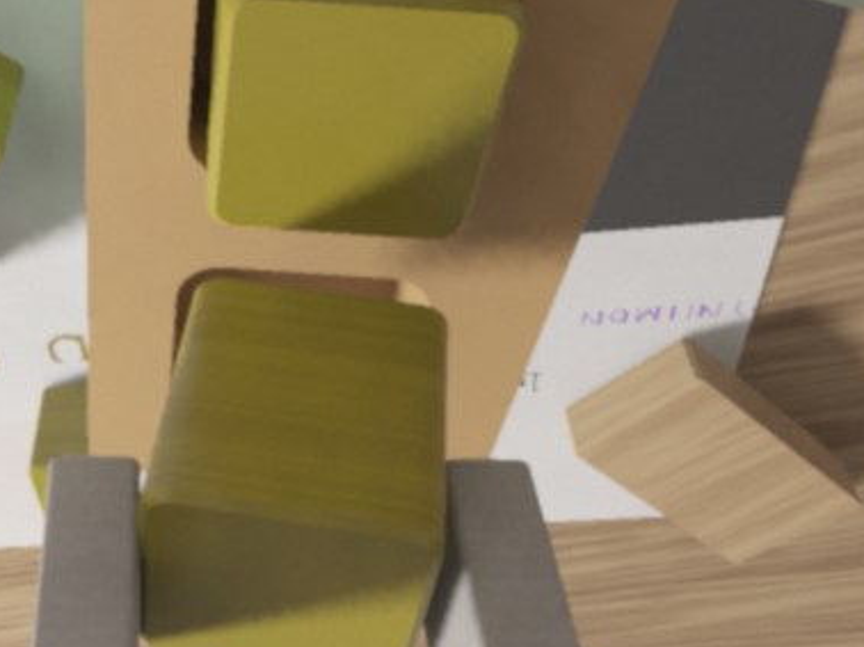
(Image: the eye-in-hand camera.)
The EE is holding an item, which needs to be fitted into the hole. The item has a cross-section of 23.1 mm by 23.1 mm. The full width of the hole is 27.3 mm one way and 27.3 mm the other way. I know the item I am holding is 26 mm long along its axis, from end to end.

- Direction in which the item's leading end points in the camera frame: [0.19, -0.69, 0.70]
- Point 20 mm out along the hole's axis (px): (297, 505)
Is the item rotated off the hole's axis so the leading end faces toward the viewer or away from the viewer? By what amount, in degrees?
3° away
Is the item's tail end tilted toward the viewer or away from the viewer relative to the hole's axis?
Toward
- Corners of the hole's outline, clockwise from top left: (178, 263), (438, 281), (388, 448), (166, 433)
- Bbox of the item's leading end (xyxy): [197, 276, 443, 466]
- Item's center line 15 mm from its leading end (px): (293, 495)
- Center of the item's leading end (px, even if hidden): (310, 377)
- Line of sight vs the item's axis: 44°
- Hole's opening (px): (291, 363)
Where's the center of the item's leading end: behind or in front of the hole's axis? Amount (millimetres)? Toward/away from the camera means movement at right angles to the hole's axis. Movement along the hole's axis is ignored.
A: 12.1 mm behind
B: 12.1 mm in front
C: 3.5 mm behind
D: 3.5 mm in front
B
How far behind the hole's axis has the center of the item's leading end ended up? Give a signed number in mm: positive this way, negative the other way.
-12.1
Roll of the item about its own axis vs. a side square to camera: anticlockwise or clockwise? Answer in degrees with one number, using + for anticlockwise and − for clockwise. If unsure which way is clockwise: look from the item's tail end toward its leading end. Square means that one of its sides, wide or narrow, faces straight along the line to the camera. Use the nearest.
0
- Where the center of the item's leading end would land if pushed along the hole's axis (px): (305, 282)
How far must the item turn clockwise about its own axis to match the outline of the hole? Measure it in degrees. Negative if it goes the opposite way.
2
